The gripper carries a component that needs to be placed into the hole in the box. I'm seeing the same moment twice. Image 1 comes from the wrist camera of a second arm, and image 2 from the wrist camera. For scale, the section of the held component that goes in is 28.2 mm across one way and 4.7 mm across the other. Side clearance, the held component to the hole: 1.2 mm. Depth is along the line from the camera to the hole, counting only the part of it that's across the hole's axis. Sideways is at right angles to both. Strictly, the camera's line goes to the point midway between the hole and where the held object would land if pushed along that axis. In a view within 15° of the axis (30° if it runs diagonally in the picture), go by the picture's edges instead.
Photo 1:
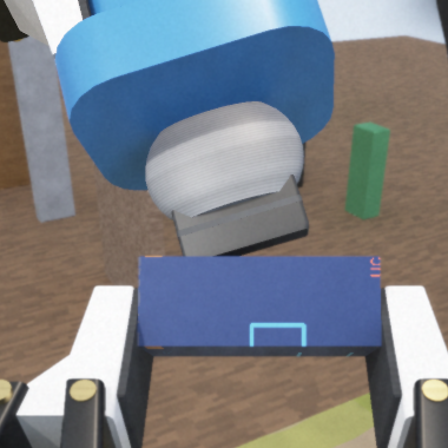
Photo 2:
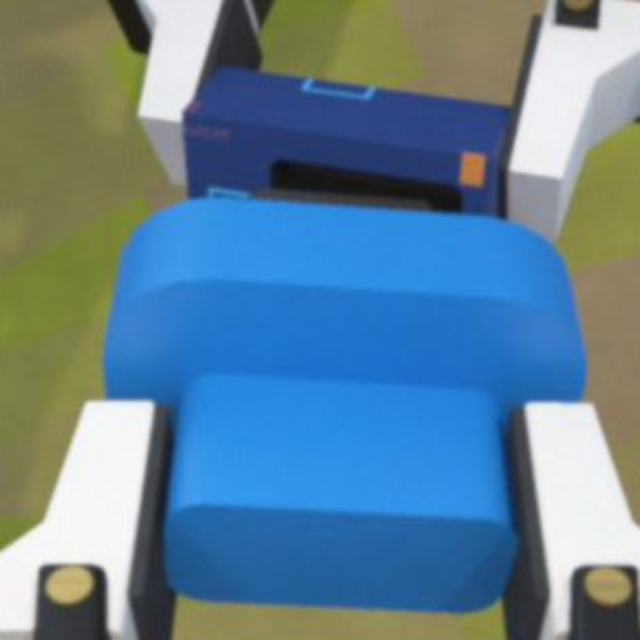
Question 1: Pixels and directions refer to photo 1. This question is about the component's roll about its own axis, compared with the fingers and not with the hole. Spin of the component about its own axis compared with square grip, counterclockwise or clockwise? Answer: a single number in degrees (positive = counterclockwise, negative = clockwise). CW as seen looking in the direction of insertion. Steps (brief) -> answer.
Across its tip, its midline runs from (189, 267) to (307, 232)
Square in the fingers, that would run from (188, 265) to (307, 233)
So it's rolled about 5° clockwise
=> -5

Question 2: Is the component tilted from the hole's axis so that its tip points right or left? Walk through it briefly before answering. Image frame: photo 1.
Tip at (248, 249)
50 mm back along its center line: (192, 55)
If it were straight, that would be at (248, 31)
The difference has a component of 57.1 px left
At about 4.37 px/mm, that's 57.1 / 4.37 = 13.1 mm
Its tail end leans asin(13.1 / 50) = 15° that way, so its tip points right
=> right

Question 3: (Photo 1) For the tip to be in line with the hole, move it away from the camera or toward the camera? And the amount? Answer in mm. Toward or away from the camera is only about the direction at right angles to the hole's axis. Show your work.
Photo 1: tip at (248, 249), hole at (235, 266)
Photo 2: tip at (340, 207), hole at (364, 192)
Let g be the gap along the axis, d the offset away from photo 1's camera, and s the offset to the right in photo 1
s ≈ 2.8 mm
In photo 1 it looks 3.7 mm out along the axis: 0.97 g - 0.23 d = 3.7
In photo 2 it looks 3.6 mm out along the axis: 0.51 g + 0.78 d + 0.36 s = 3.6
Solving: g = 4.0 mm, d = 0.7 mm
=> toward, 0.7 mm

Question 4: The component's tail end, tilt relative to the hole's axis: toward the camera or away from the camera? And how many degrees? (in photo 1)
away, 8°

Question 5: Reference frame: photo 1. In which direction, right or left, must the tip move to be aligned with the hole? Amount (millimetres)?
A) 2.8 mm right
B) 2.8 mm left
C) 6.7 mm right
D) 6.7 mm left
B

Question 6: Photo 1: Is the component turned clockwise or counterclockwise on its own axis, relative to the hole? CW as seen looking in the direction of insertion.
clockwise
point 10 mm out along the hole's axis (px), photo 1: (235, 221)
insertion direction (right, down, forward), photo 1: [0.00, 0.99, -0.10]
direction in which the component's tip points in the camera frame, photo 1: [0.26, 0.94, -0.22]
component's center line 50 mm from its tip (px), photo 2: (339, 447)
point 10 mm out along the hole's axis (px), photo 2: (347, 224)
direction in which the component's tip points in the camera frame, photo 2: [-0.01, -0.76, 0.65]
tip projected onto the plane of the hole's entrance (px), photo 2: (347, 195)
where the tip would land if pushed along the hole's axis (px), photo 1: (248, 267)
